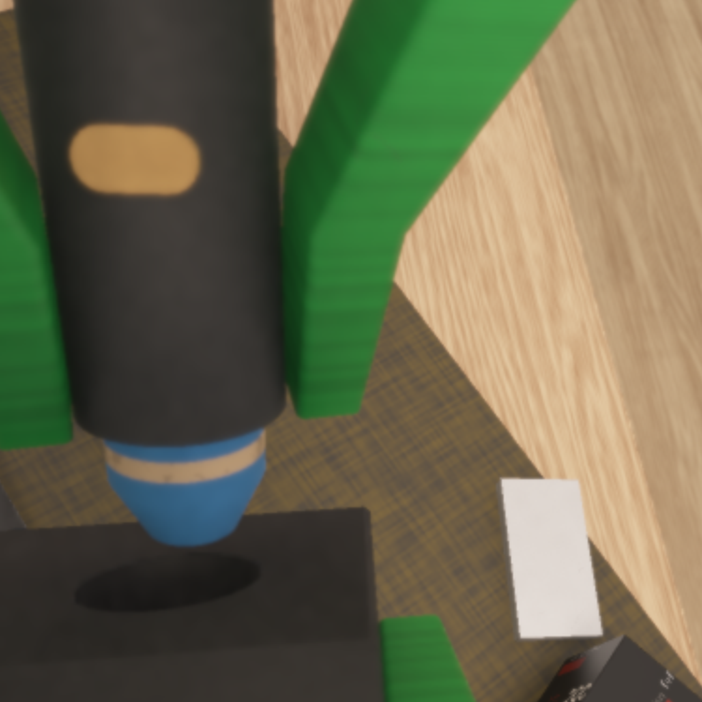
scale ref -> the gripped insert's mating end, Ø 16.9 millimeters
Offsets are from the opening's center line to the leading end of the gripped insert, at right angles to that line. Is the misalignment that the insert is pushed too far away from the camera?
Yes
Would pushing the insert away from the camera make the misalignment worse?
Yes
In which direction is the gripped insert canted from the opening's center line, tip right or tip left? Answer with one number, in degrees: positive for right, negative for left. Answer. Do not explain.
0
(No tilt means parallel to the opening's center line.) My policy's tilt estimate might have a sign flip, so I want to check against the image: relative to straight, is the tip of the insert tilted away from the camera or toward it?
The tip is tilted away from the camera.
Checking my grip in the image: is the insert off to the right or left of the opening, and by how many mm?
Right, 3 mm
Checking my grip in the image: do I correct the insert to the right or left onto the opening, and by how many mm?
Left, 3 mm
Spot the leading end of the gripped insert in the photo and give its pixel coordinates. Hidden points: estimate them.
(192, 522)
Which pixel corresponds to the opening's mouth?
(169, 579)
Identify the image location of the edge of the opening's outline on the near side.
(171, 608)
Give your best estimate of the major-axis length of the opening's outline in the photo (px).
189 px
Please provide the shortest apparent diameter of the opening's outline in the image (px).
53 px
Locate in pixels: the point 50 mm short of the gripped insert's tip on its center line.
(150, 34)
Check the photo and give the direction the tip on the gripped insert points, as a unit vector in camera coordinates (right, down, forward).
[-0.04, 0.90, 0.44]
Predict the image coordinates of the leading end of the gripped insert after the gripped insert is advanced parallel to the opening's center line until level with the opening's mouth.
(196, 558)
